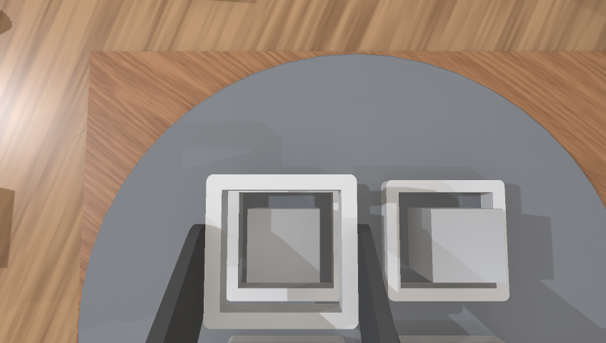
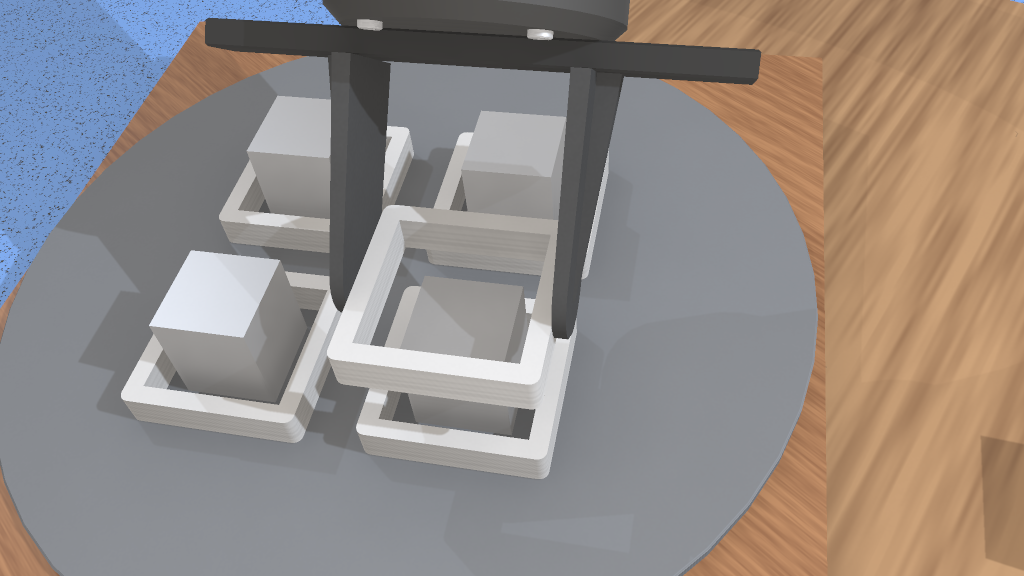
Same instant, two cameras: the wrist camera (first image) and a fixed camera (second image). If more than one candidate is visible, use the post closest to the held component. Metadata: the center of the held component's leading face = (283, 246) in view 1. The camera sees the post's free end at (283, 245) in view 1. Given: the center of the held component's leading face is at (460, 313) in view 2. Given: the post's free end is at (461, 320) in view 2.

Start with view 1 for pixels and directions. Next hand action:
It's lined up and straight, so guide it straight on.
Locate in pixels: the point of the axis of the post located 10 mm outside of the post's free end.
(281, 249)
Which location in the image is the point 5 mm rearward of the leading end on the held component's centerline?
(282, 248)
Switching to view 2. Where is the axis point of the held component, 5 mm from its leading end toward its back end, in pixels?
(457, 299)
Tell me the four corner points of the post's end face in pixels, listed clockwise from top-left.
(424, 275), (523, 286), (502, 370), (397, 357)
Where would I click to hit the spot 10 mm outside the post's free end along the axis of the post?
(456, 293)
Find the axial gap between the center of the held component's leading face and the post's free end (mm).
2.7 mm
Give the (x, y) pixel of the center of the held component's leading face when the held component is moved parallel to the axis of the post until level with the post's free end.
(461, 320)
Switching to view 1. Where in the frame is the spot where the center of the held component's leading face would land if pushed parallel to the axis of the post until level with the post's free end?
(283, 245)
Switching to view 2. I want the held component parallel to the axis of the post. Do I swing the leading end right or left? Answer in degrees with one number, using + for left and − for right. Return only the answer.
0
